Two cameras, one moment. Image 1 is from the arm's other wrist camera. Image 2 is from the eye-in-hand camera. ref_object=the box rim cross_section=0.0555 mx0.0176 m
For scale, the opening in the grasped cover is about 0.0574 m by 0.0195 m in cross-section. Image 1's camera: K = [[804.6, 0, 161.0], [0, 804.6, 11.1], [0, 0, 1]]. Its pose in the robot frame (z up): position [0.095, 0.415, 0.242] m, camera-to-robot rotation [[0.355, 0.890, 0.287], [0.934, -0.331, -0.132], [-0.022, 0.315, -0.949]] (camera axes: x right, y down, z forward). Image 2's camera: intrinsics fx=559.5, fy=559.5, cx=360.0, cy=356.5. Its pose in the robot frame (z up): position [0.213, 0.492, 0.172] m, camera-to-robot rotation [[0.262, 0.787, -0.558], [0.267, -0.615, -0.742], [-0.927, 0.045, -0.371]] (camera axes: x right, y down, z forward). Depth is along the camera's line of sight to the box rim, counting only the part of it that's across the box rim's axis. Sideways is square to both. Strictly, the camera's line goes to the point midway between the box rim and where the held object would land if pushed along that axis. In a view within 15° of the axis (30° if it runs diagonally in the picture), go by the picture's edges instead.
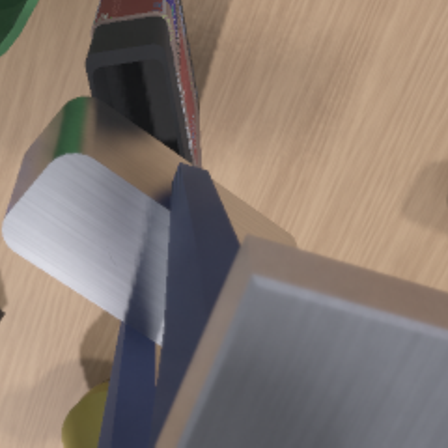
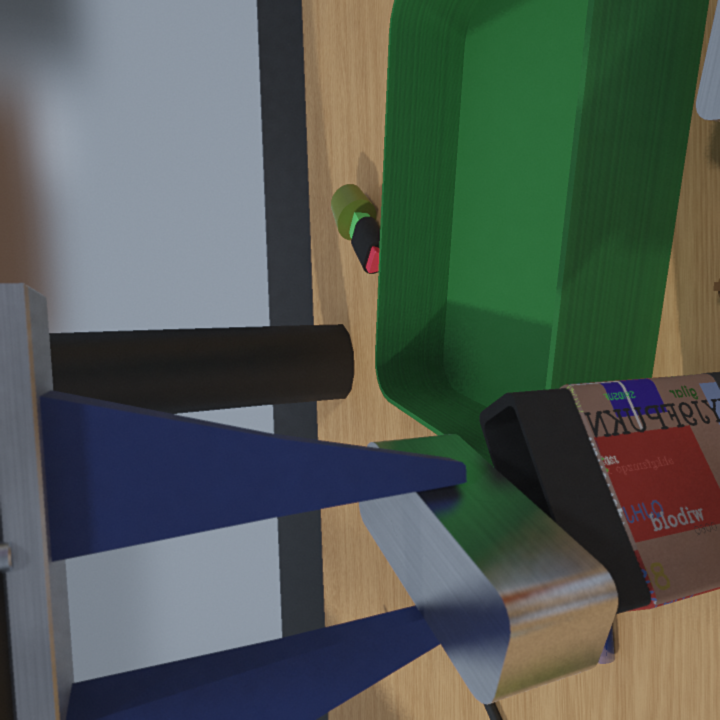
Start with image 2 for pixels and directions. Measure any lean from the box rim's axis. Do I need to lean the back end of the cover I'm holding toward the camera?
No.
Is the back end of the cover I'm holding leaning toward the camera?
Yes.
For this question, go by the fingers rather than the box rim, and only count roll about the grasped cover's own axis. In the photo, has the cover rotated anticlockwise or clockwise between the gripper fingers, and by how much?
It has rotated 20° clockwise between the fingers.
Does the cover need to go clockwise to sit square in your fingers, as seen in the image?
No
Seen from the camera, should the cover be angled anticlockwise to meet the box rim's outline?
No
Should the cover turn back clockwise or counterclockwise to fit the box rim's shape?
clockwise
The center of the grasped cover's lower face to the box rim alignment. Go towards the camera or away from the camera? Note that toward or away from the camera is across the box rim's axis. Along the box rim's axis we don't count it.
Away
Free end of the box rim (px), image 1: [146, 163]
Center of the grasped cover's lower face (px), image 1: [163, 208]
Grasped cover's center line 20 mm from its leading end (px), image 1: [164, 265]
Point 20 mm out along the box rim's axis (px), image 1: [142, 213]
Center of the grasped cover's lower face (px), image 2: [508, 532]
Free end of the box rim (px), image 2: [526, 505]
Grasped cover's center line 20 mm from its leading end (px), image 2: [435, 547]
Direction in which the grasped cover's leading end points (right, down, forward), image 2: [0.92, -0.03, 0.40]
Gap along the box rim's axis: 9.7 mm
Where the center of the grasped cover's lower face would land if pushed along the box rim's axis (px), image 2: [541, 526]
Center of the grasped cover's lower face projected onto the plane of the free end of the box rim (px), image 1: [164, 184]
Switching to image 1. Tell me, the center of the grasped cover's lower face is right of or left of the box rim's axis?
Right
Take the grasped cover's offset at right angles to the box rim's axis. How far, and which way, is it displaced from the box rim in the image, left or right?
4.3 mm right
